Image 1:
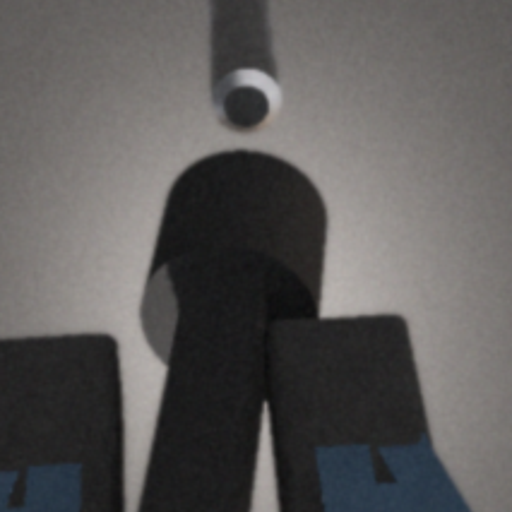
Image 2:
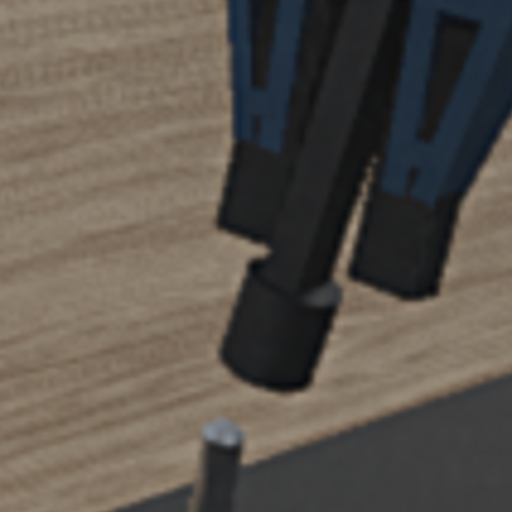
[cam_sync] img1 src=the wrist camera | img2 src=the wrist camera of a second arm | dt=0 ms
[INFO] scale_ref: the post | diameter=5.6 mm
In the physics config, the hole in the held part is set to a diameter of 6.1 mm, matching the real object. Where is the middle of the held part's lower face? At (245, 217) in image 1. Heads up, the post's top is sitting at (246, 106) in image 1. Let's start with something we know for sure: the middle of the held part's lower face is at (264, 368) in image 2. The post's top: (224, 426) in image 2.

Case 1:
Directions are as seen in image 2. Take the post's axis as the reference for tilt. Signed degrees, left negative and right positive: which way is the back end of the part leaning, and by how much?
+9.3°
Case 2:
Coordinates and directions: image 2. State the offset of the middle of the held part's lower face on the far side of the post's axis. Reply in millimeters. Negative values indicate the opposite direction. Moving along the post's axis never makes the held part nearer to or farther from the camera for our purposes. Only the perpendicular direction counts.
5
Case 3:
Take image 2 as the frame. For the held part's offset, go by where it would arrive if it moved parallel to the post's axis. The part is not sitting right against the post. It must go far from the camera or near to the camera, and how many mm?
Near to the camera, by 5 mm.
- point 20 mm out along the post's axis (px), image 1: (256, 222)
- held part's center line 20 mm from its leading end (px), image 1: (219, 380)
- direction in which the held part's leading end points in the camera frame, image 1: [0.11, -0.47, 0.87]
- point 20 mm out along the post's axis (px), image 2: (245, 287)
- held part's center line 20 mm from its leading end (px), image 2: (311, 232)
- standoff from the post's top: 6 mm
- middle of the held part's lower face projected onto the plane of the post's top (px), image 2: (258, 411)
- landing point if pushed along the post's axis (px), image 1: (243, 182)
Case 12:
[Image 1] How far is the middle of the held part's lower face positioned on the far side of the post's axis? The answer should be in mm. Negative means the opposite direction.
7
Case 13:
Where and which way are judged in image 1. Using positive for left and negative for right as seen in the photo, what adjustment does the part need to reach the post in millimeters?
-1 mm
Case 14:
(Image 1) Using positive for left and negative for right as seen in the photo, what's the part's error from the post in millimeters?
+1 mm
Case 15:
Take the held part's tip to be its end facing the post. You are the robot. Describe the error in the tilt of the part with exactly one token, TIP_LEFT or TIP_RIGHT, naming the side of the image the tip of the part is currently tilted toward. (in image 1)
TIP_RIGHT
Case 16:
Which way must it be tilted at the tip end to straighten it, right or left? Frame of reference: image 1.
left
